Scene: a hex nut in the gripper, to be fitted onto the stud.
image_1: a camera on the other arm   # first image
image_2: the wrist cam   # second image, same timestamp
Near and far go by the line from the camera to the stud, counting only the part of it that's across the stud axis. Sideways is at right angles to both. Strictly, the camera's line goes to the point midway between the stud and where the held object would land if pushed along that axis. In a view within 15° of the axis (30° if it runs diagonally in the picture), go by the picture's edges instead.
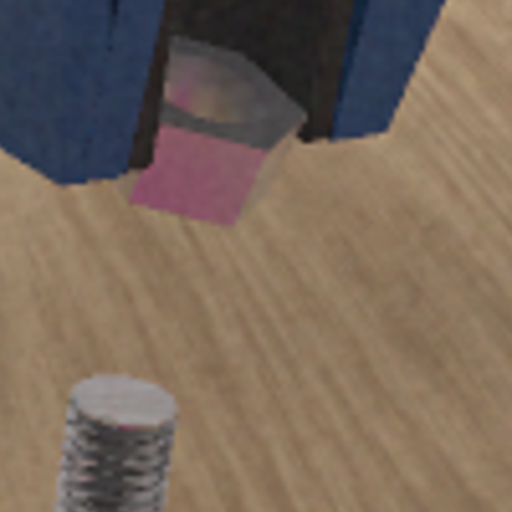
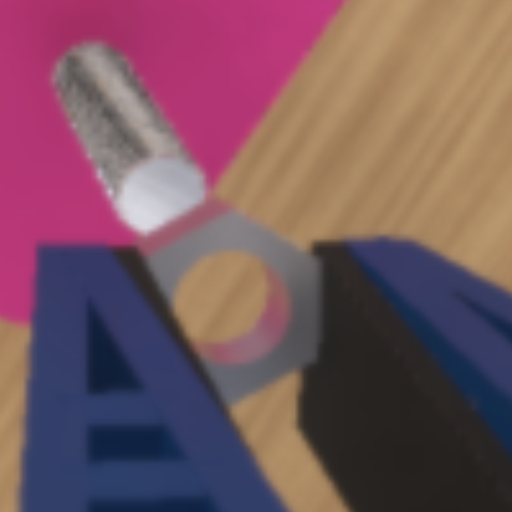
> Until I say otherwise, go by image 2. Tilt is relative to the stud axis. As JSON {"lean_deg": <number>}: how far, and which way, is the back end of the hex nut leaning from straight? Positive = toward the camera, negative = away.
{"lean_deg": 16}
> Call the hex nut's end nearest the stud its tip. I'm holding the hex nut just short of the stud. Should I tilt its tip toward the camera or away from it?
Toward the camera.
